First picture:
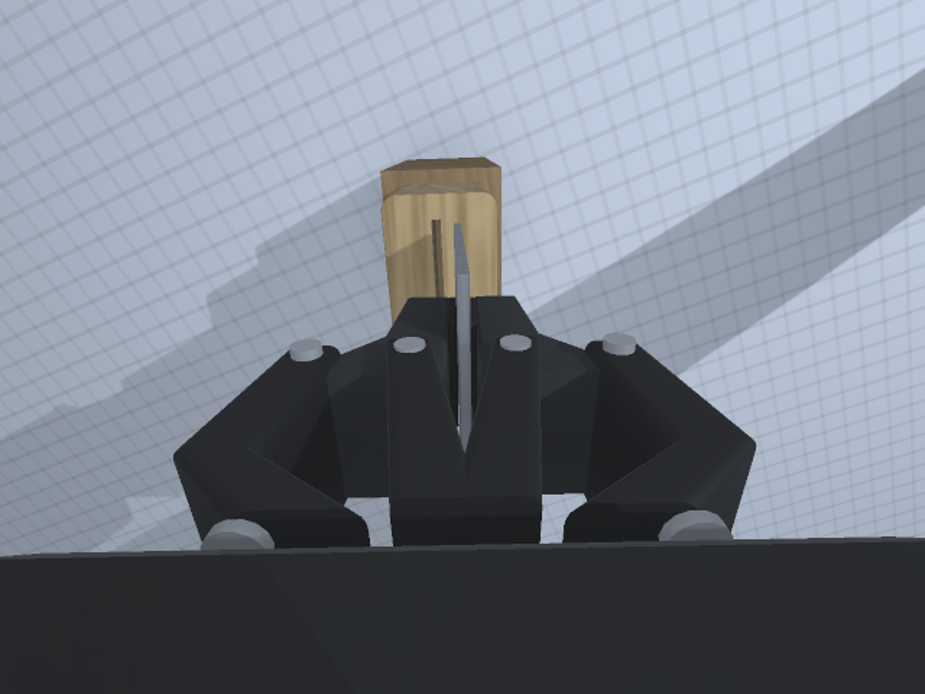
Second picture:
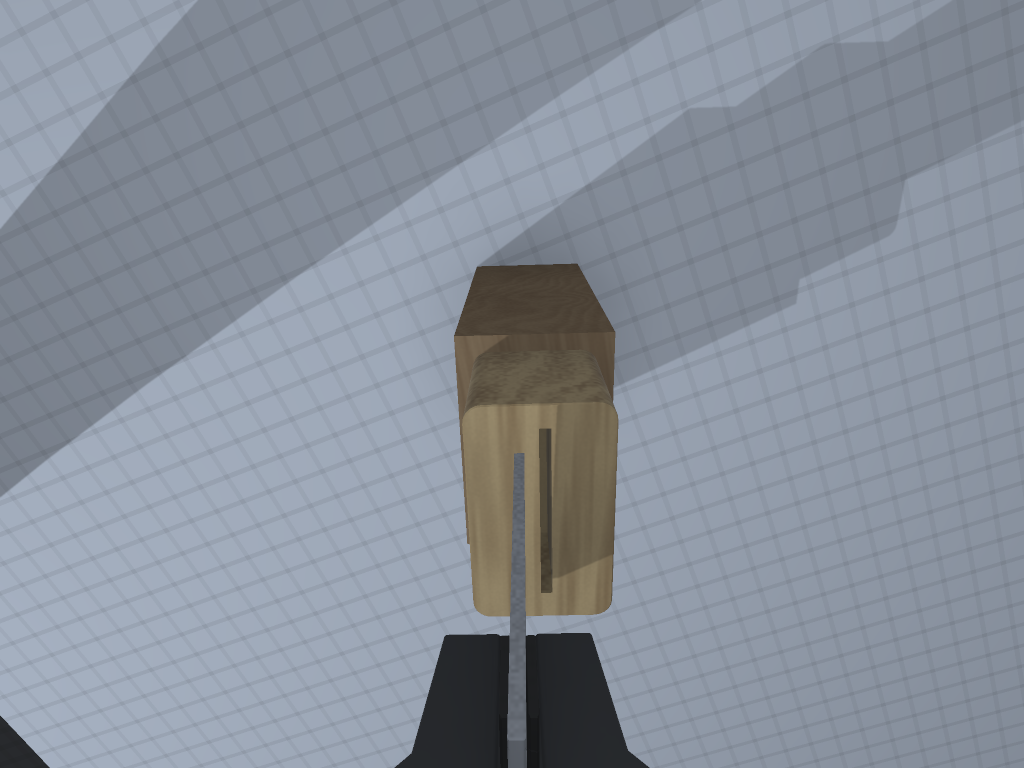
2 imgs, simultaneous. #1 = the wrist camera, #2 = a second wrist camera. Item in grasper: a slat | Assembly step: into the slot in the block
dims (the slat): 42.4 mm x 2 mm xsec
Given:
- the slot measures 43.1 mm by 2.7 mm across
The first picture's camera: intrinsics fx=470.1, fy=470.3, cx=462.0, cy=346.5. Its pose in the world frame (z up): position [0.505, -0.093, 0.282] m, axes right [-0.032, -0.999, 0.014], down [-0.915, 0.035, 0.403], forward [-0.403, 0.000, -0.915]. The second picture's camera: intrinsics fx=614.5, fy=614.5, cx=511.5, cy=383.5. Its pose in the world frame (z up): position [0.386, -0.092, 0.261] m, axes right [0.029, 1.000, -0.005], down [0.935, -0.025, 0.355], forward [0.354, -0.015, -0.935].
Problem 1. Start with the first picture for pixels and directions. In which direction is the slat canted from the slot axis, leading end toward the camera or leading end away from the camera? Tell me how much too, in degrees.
2 degrees away
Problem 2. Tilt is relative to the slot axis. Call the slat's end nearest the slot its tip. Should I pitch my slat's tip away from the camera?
No.
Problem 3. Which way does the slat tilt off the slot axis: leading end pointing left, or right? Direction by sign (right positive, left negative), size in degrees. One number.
0
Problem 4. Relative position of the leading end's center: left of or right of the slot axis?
Right
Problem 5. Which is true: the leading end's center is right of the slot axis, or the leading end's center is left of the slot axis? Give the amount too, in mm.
6 mm right
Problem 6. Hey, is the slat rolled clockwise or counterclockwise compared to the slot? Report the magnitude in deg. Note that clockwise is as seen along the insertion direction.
1 degree clockwise
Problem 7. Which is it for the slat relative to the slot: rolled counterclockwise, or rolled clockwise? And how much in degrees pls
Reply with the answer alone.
1 degree clockwise
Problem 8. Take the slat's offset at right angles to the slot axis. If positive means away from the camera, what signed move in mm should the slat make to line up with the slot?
+1 mm
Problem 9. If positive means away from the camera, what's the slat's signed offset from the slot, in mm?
-1 mm
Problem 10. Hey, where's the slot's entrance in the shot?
(439, 291)
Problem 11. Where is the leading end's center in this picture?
(458, 298)
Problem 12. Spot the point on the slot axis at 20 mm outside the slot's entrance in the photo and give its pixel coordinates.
(437, 313)
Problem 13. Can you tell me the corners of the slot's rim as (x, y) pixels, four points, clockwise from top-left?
(431, 219), (440, 219), (447, 354), (438, 354)
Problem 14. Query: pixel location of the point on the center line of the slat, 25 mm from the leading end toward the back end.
(460, 326)
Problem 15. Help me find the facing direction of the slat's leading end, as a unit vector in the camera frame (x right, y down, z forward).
[-0.02, -0.37, 0.93]
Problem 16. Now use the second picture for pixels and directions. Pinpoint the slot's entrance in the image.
(546, 515)
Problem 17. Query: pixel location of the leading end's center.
(520, 540)
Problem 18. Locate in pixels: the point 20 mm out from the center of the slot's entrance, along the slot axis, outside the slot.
(550, 571)
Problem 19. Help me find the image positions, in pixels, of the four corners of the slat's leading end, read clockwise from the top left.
(514, 452), (524, 452), (525, 617), (516, 617)
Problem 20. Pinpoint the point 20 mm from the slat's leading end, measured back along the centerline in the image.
(520, 608)
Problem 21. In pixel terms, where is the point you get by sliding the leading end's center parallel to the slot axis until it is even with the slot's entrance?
(520, 516)
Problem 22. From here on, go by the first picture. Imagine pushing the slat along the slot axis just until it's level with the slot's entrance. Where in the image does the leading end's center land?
(458, 289)
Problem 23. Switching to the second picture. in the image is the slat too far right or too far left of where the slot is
too far left
